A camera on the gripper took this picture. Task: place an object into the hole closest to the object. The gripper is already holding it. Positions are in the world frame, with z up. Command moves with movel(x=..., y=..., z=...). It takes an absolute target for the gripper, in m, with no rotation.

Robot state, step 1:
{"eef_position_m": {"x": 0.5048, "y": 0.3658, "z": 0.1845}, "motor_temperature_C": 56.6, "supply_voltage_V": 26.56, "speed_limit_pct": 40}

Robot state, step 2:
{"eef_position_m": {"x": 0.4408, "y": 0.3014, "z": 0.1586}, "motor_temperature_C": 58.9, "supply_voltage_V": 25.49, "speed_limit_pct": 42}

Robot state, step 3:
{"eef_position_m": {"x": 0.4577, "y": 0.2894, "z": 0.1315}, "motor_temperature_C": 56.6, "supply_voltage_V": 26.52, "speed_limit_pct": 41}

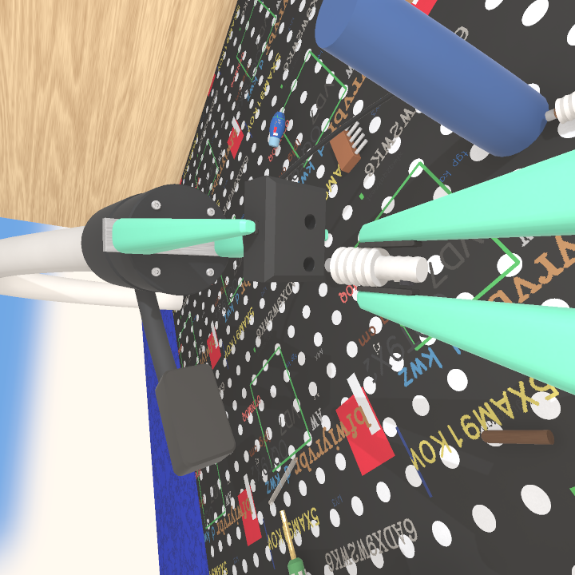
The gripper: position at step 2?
{"x": 0.4408, "y": 0.3014, "z": 0.1586}
